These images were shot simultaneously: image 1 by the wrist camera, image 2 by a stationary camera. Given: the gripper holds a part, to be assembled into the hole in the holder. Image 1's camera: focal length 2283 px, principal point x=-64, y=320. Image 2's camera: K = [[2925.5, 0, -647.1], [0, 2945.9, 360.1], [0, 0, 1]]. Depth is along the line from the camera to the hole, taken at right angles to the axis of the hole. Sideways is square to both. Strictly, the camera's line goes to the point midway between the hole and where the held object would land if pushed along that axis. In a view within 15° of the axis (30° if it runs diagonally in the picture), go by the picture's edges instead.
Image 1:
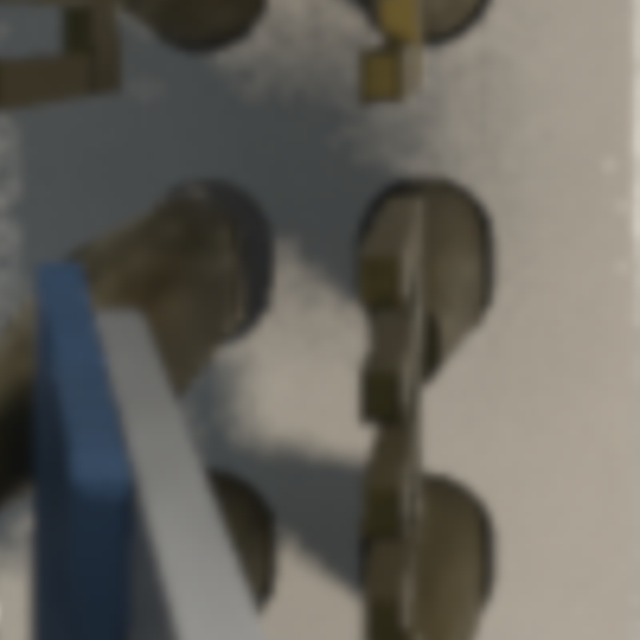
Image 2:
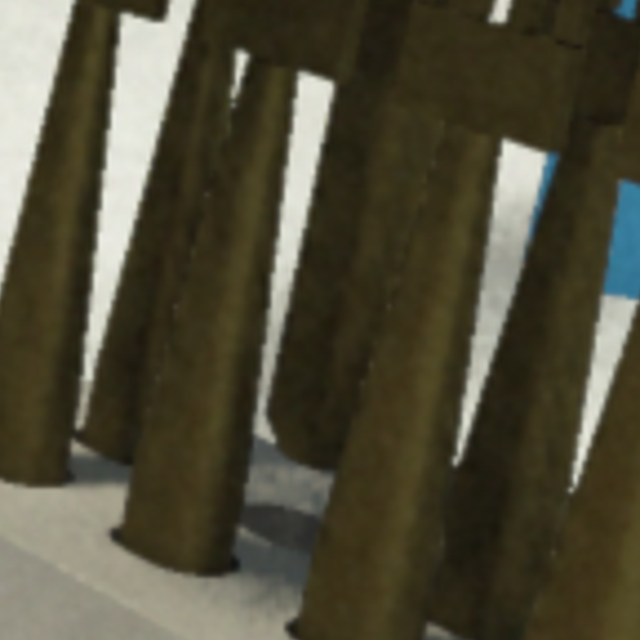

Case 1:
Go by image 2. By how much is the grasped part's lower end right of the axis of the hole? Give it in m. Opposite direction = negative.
0.0003
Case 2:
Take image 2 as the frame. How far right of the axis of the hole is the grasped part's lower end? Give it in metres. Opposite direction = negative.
0.0003
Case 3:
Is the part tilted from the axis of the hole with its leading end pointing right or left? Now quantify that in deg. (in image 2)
0°
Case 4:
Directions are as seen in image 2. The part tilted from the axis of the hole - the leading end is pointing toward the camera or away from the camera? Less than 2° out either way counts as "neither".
neither
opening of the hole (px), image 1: x=206, y=263
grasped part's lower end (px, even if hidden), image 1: x=194, y=269
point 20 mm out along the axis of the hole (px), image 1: x=177, y=288
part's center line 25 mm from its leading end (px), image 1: x=153, y=303
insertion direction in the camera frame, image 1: [0.23, -0.12, 0.97]
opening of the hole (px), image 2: x=294, y=529
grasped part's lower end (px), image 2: x=312, y=459
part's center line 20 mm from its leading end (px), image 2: x=350, y=286
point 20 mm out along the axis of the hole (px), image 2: x=331, y=358
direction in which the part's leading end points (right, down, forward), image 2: [-0.10, 0.94, 0.33]
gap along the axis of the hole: 0.0084 m
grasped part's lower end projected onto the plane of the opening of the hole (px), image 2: x=297, y=530
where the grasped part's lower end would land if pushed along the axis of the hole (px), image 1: x=206, y=259
